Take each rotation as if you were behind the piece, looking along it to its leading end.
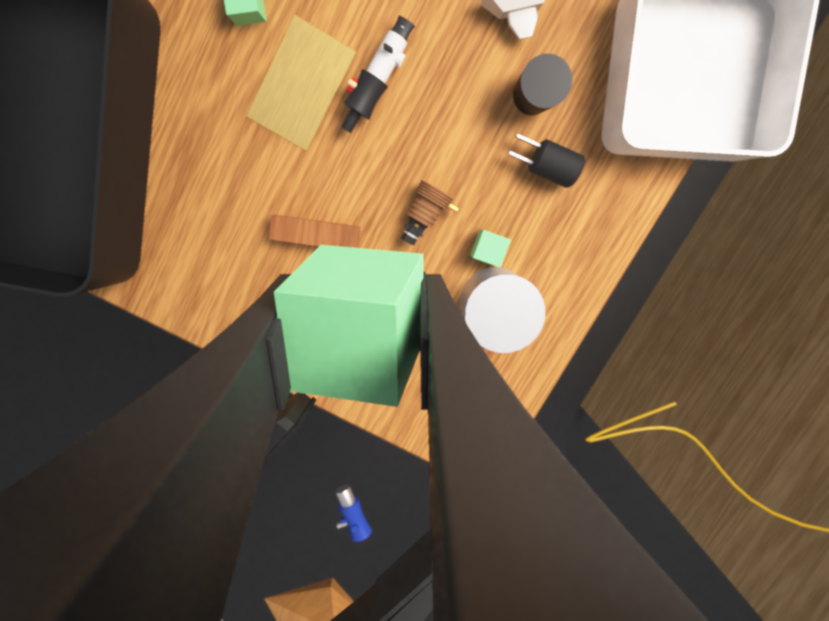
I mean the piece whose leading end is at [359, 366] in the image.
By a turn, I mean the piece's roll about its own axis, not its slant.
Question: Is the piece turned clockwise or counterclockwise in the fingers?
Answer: Clockwise
